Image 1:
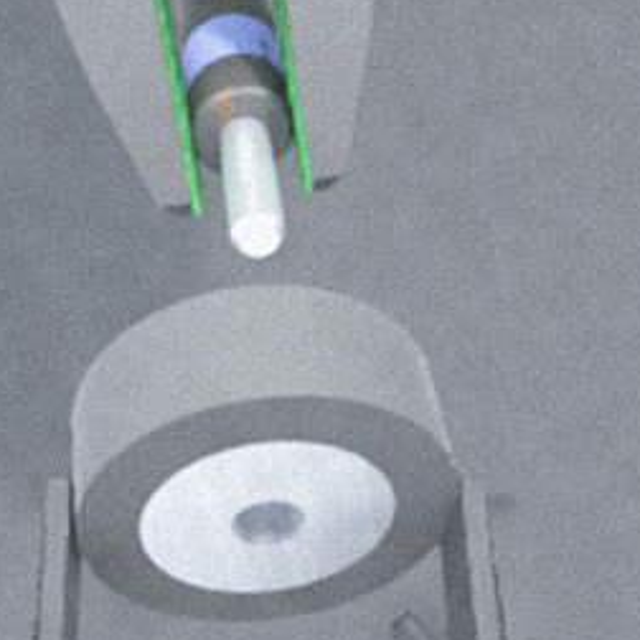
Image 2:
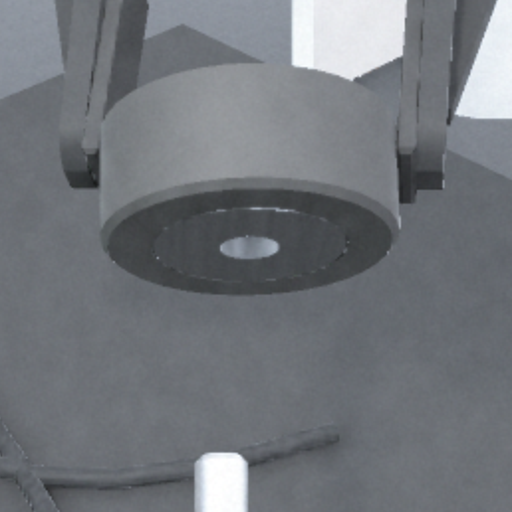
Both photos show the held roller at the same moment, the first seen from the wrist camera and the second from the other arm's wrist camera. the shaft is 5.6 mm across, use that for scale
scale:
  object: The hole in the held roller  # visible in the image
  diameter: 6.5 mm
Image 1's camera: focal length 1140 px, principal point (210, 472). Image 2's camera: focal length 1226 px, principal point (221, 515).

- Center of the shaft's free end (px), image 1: (259, 240)
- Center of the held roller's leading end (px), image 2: (249, 247)
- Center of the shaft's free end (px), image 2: (221, 455)
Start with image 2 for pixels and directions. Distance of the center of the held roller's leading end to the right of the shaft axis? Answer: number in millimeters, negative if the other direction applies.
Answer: +3.1
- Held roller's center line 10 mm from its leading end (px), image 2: (247, 161)
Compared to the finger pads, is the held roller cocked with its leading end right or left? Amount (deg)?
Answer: 5° right
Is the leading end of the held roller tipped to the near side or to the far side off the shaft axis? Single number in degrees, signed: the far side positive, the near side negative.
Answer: -1
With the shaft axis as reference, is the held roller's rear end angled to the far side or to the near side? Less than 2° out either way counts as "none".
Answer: none
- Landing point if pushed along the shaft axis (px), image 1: (230, 246)
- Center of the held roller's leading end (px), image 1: (251, 411)
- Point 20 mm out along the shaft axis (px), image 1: (280, 380)
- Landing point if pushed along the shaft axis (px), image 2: (250, 456)
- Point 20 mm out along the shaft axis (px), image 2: (221, 274)
